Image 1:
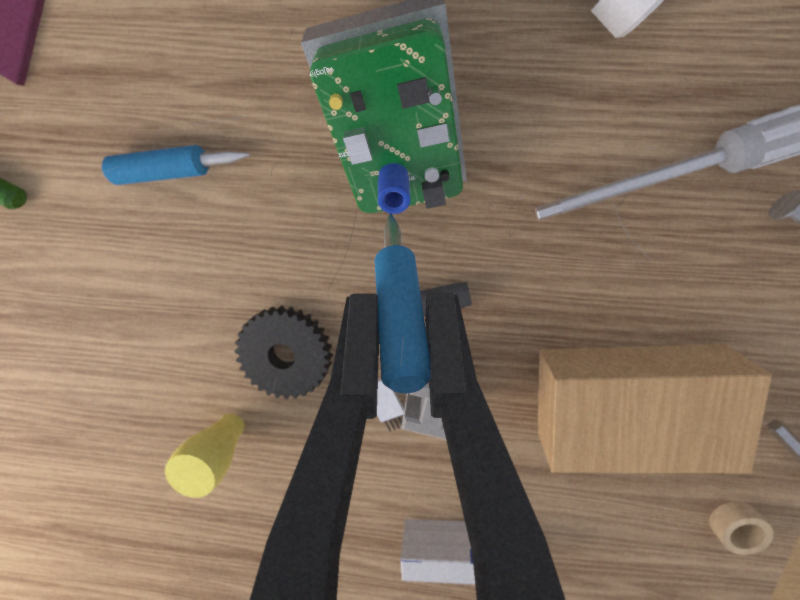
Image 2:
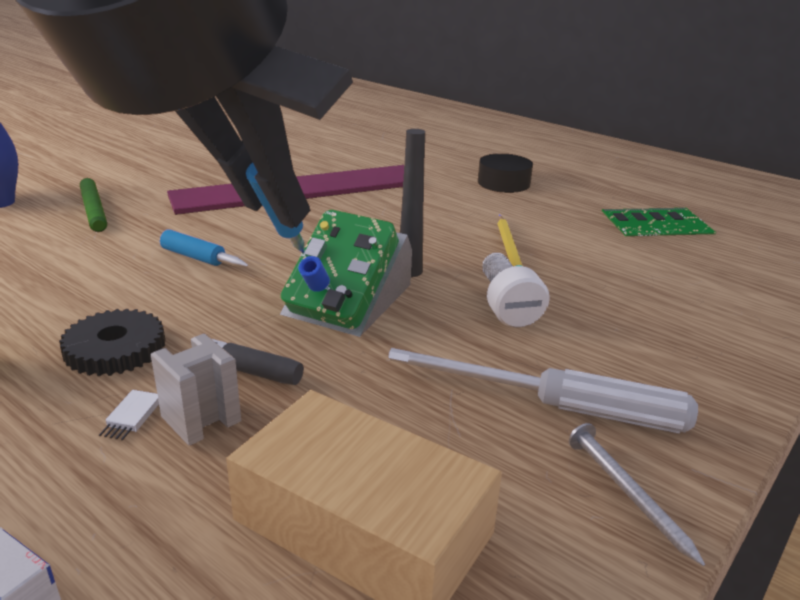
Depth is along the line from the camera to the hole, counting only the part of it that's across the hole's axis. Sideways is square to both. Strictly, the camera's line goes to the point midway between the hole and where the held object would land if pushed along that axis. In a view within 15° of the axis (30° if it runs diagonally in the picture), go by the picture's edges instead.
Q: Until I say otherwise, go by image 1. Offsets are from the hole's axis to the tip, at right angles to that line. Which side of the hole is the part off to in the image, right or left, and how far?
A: Left, 1.4 mm
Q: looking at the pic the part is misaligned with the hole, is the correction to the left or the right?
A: to the right
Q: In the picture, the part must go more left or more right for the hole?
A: More right
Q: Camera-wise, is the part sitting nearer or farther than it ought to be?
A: nearer
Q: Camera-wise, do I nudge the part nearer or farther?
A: farther
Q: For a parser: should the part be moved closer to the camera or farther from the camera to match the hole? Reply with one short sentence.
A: It should be moved farther from the camera.
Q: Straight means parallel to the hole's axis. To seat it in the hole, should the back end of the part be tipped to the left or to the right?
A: left
